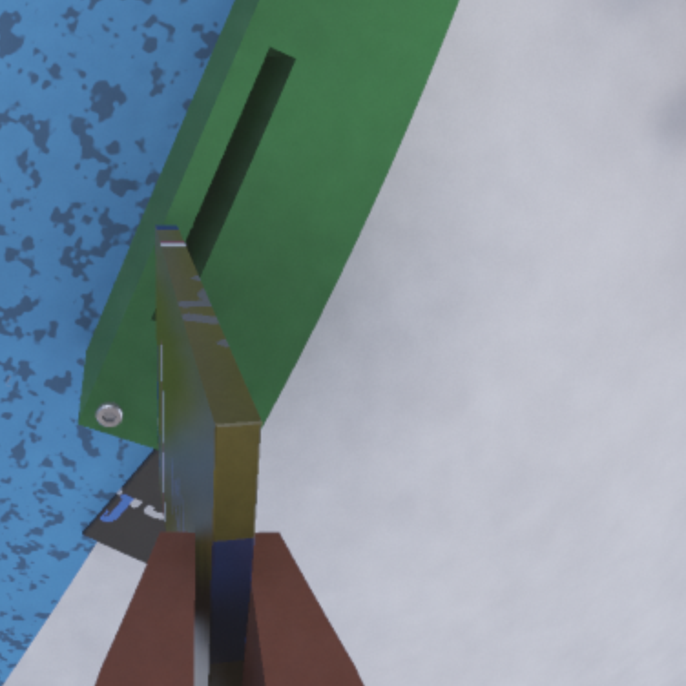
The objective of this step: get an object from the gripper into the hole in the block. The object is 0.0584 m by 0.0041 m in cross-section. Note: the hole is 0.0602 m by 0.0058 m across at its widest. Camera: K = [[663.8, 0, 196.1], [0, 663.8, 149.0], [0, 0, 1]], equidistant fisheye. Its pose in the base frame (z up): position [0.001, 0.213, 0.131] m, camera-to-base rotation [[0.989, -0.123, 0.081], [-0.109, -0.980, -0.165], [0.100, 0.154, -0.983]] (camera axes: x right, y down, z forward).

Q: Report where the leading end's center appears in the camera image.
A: (166, 365)
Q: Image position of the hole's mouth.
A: (222, 193)
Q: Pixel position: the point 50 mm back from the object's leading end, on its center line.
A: (200, 523)
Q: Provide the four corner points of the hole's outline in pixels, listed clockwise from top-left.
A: (269, 46), (296, 58), (176, 328), (150, 319)
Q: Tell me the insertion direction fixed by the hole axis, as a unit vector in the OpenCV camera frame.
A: [-0.10, -0.15, 0.98]
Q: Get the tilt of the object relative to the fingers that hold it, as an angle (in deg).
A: 11 degrees
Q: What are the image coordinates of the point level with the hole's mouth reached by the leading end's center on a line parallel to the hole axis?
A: (164, 349)
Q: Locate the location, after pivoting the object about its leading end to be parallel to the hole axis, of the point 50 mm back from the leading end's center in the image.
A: (189, 531)
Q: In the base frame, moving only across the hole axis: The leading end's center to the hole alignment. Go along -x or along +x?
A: +x
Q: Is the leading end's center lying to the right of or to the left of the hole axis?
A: left
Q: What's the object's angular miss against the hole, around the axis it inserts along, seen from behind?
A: 23 degrees counterclockwise
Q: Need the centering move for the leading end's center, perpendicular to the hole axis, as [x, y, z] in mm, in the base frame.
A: [15.3, 32.1, 0.0]
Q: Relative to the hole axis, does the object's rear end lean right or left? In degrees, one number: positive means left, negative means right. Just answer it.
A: -2
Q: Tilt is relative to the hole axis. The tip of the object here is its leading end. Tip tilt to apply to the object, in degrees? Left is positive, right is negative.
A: -2°
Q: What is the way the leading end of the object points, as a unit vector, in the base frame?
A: [-0.03, -0.02, -1.00]
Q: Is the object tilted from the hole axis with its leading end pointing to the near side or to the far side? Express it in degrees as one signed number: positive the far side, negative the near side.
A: 1
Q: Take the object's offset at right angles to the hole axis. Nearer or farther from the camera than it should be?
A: farther
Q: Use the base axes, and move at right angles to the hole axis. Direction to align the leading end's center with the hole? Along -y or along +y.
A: +y
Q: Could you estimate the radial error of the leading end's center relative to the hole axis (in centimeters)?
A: 3.55 cm
